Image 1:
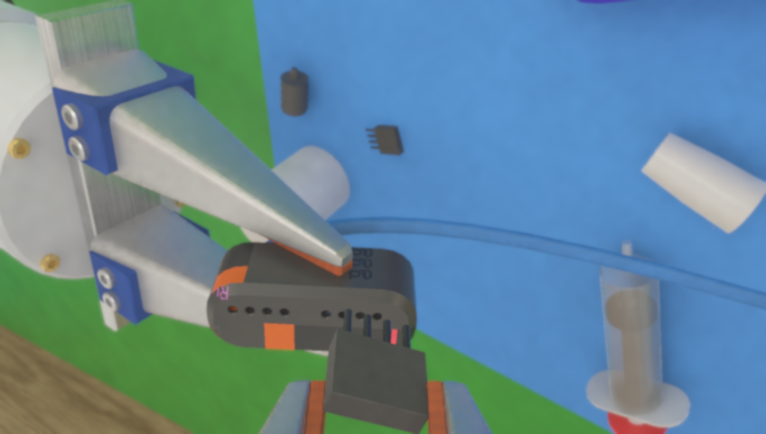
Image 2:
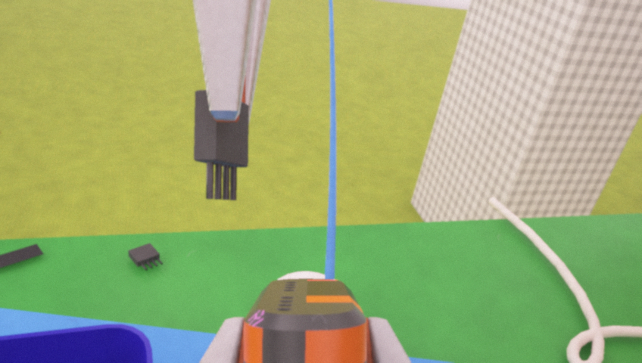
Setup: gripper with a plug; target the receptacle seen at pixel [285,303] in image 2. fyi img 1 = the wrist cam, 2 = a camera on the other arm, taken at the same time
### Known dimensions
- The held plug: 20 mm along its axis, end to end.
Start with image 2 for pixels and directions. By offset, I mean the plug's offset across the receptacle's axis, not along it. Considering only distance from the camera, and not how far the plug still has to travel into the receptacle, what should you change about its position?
Move it closer to the camera
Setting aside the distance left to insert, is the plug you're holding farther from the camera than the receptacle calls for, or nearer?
Farther
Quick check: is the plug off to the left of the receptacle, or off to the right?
It's off to the left.
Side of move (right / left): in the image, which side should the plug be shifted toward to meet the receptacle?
Right
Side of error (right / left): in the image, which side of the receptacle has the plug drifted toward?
Left
